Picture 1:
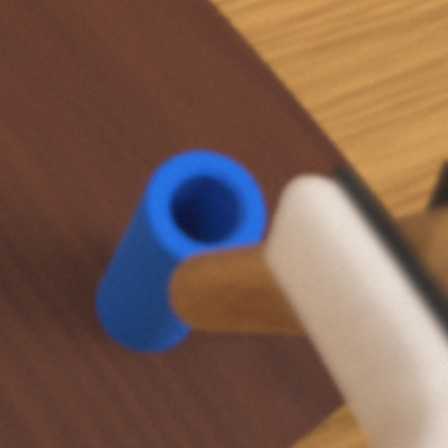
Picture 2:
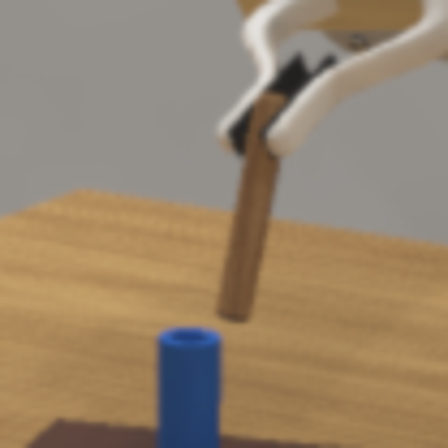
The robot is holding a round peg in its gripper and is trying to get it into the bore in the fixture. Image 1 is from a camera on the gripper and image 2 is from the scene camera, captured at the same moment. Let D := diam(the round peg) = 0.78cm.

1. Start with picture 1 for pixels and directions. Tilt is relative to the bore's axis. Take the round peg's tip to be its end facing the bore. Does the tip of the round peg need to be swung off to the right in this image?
Yes.
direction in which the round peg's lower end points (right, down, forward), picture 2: [-0.19, 0.98, 0.09]
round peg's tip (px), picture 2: [231, 321]
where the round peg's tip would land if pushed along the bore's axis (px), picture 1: [196, 297]
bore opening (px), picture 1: [206, 206]
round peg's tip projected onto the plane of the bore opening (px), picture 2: [231, 329]
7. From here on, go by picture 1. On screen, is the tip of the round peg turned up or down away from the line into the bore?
up
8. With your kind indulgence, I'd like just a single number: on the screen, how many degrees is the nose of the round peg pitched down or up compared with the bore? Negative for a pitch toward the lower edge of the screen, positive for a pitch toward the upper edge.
+19°
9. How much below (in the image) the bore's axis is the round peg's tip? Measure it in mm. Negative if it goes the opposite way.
10
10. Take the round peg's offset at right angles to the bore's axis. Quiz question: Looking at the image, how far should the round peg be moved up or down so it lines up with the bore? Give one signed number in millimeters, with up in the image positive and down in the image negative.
+10 mm
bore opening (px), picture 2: [189, 335]
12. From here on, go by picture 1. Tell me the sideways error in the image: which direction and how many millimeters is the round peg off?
Left, 3 mm
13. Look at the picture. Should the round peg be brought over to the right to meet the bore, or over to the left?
right
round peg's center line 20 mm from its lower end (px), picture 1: [285, 285]
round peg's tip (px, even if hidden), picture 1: [200, 291]
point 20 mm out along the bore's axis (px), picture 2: [190, 243]
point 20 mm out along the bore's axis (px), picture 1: [260, 113]
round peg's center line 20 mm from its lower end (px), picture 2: [249, 229]
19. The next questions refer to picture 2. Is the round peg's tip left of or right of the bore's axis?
right
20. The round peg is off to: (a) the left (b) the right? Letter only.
b
